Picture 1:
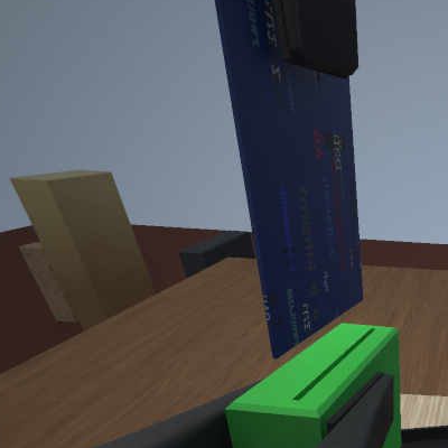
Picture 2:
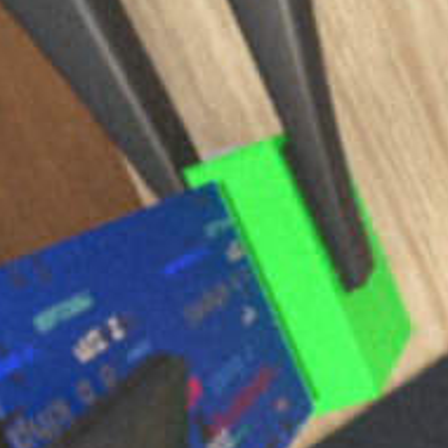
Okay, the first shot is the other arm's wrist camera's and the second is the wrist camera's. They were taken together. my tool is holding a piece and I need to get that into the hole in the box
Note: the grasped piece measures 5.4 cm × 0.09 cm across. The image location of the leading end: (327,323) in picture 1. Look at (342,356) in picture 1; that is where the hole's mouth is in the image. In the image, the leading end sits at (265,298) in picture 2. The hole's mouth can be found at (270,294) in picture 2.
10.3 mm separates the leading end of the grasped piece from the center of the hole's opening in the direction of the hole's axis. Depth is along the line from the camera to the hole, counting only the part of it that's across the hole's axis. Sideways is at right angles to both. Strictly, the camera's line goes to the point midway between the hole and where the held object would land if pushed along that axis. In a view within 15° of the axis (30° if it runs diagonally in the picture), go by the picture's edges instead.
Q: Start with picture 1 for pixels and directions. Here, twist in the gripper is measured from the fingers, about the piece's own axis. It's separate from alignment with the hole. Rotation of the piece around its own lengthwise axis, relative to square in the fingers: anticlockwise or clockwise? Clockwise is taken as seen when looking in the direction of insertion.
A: Anticlockwise

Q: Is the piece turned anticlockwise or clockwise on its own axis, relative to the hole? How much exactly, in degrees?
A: 0°

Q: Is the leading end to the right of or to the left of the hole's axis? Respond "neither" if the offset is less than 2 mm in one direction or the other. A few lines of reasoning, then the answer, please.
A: Leading end at (327,323), hole at (342,356)
Gap along the axis ≈ 10.3 mm
Pushed straight in, it lands at (330,357)
Its miss has a component of 11.8 px to the left
Scale that way ≈ 3.65 px/mm
Offset = 11.8 / 3.65 = 3.2 mm
Final answer: Left
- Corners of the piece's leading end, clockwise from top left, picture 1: (276,357), (359,301), (362,301), (280,357)
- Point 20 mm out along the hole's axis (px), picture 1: (337,289)
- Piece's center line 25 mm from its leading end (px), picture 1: (318,230)
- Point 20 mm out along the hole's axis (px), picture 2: (239,321)
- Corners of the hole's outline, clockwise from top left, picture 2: (217,184), (224,181), (319,397), (312,399)
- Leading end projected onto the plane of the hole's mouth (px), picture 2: (279,285)
